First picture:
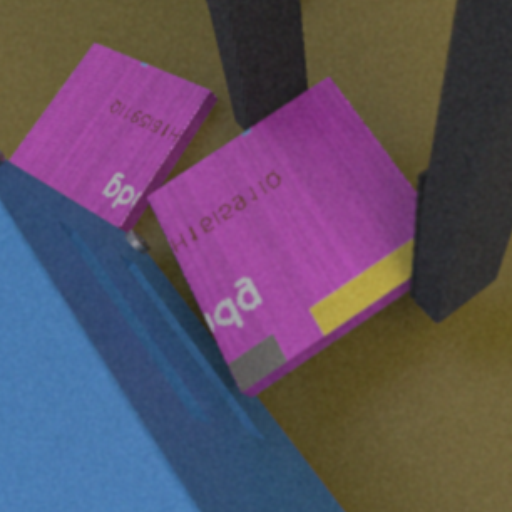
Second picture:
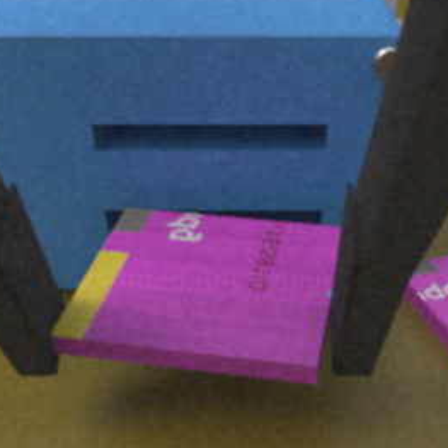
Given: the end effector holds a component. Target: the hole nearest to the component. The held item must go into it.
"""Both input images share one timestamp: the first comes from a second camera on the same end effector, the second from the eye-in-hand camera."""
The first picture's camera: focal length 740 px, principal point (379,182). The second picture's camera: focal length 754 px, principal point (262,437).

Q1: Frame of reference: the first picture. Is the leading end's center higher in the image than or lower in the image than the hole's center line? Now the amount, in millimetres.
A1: 6 mm higher
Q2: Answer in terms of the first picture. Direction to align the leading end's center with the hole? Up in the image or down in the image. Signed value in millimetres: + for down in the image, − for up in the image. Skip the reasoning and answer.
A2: 6
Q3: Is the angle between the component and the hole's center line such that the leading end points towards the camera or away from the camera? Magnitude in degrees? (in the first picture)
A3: 3° away
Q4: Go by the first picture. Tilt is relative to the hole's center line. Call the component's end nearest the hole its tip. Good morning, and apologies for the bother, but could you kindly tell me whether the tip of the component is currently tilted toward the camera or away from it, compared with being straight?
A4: Away
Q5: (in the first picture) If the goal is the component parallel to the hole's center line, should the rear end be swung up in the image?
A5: Yes
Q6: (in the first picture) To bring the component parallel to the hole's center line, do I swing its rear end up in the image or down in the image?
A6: Up
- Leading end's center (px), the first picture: (195,290)
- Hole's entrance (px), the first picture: (186,339)
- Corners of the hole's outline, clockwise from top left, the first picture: (118,253), (133,262), (264,438), (250,434)
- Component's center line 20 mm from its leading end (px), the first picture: (277,235)
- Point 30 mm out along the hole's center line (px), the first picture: (292,235)
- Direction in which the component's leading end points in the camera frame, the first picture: [-0.83, 0.56, -0.05]
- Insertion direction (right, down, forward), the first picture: [-0.71, 0.70, -0.09]
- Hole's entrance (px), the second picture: (214,222)
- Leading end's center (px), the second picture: (233,226)
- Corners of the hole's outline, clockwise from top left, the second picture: (104,210), (322,210), (321,233), (107,233)
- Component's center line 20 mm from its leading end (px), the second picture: (214,275)
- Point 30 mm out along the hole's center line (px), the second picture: (207,288)
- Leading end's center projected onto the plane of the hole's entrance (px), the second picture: (234,209)
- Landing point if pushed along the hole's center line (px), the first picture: (165,318)
